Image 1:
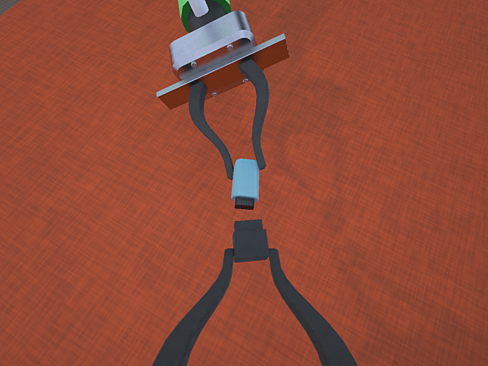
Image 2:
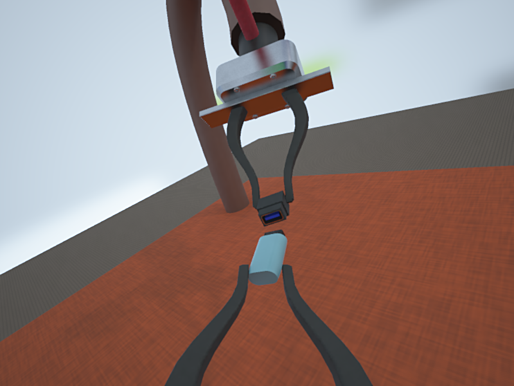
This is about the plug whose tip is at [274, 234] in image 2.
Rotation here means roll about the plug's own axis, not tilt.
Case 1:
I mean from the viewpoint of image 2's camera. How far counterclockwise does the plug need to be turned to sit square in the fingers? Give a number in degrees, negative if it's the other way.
-25
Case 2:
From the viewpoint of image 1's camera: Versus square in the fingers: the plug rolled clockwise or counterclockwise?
Clockwise
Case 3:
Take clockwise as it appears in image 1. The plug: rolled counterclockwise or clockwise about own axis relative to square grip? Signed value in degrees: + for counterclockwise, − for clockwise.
-25
